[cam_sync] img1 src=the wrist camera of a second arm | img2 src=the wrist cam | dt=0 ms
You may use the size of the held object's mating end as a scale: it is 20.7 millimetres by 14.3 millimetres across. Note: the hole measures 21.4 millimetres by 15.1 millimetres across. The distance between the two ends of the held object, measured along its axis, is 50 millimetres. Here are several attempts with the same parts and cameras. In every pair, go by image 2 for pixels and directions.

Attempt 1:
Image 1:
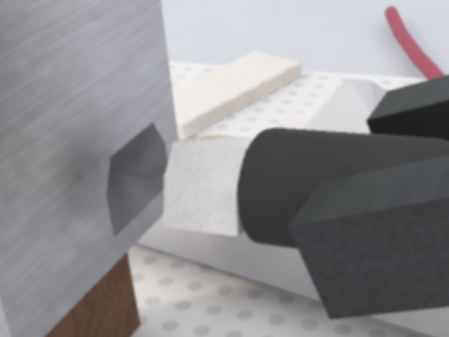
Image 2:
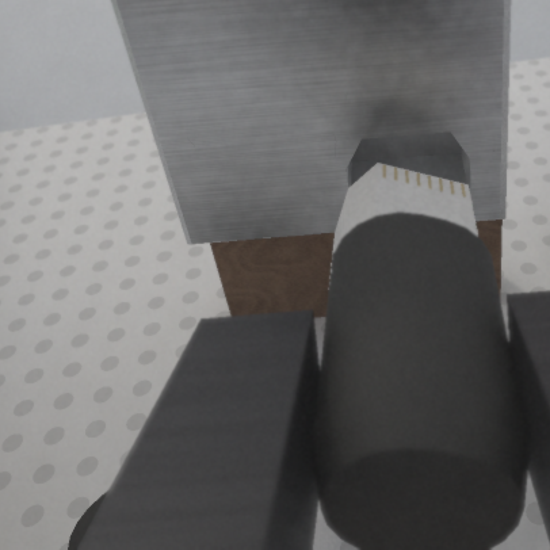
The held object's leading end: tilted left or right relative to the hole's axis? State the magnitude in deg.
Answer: Right, 2 degrees
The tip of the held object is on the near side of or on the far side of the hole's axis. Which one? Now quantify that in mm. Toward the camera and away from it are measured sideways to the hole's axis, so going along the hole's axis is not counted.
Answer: Near side, 2 mm
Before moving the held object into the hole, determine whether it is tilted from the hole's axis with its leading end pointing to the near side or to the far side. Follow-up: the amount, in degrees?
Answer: Far side, 5 degrees
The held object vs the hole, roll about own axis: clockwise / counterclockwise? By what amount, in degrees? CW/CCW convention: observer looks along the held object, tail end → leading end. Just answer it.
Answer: Clockwise, 20 degrees
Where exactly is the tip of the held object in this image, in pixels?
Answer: [409, 210]
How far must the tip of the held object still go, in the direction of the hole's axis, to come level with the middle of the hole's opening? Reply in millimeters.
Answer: 12 mm

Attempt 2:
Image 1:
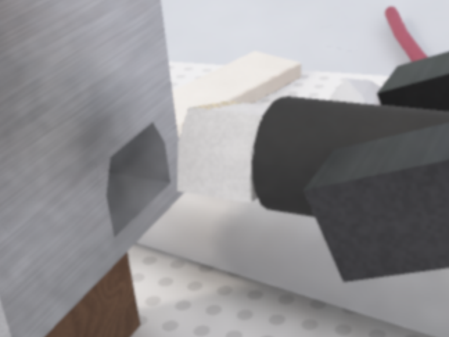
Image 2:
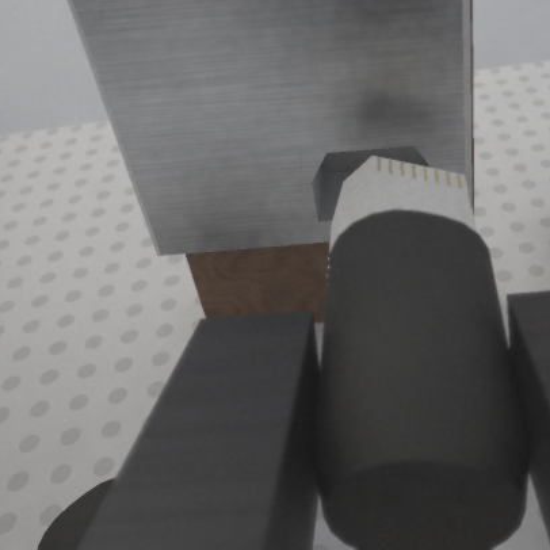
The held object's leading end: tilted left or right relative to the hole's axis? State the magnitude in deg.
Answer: Right, 1 degree
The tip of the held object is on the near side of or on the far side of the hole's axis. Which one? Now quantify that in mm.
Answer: Near side, 6 mm
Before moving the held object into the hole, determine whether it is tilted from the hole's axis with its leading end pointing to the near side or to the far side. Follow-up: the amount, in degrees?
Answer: Far side, 2 degrees
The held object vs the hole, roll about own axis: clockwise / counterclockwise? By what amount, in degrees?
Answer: Clockwise, 19 degrees
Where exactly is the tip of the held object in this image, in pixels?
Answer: [406, 200]
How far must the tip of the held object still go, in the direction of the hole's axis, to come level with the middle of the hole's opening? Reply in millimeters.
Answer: 12 mm

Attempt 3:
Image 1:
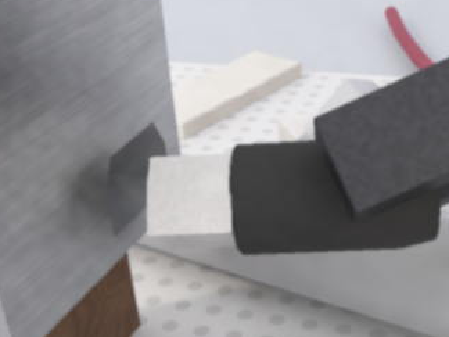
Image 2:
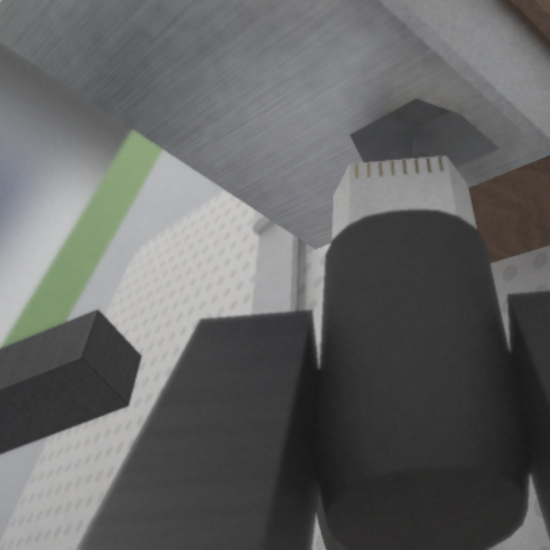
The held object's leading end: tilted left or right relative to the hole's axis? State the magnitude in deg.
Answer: Left, 12 degrees
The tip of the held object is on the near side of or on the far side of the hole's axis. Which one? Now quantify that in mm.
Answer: Far side, 5 mm
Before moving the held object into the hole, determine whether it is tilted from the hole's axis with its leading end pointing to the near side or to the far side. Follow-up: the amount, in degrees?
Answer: Far side, 18 degrees
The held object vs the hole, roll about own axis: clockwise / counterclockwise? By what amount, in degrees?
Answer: Clockwise, 40 degrees
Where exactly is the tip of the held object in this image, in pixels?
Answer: [401, 195]
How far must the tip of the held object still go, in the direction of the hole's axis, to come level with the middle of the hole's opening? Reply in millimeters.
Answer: 6 mm

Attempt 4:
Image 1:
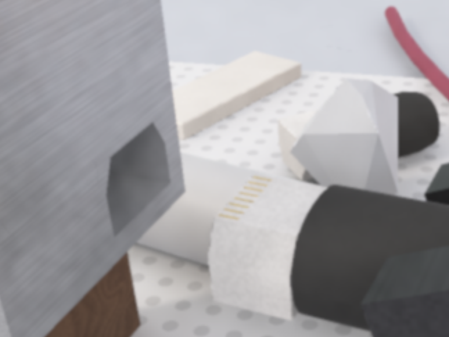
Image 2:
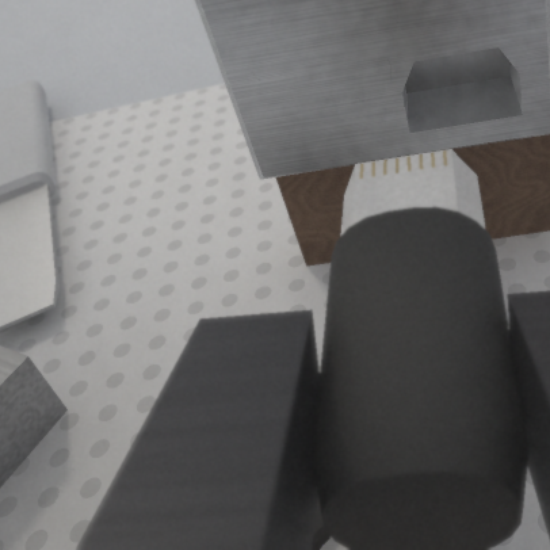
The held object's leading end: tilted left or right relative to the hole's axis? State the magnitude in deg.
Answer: Right, 2 degrees
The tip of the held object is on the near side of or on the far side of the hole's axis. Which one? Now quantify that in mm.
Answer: Far side, 1 mm
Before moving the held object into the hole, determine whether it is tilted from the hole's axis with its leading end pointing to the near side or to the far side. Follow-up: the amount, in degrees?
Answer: Near side, 1 degree
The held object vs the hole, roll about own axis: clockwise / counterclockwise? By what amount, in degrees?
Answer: Counterclockwise, 1 degree
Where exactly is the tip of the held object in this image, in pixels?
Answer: [411, 191]
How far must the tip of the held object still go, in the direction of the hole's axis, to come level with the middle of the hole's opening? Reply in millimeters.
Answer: 25 mm

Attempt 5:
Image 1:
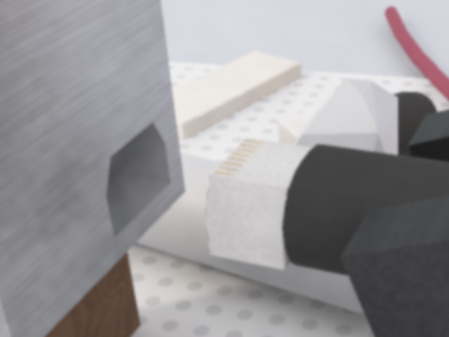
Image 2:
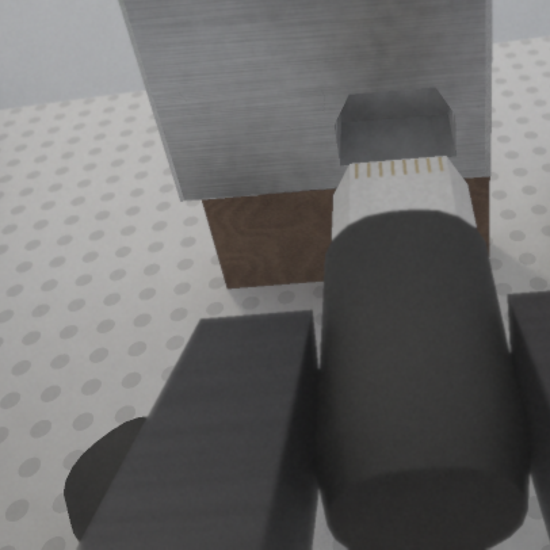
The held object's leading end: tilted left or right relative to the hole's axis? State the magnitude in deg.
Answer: 0 degrees
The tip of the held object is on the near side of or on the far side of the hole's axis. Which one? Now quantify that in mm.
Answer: 0 mm
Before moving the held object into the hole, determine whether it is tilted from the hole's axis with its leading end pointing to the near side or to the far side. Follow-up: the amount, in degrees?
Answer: 0 degrees
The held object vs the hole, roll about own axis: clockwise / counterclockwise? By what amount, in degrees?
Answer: 0 degrees
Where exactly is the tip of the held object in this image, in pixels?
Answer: [401, 195]
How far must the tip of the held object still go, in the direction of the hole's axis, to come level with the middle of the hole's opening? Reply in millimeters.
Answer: 19 mm
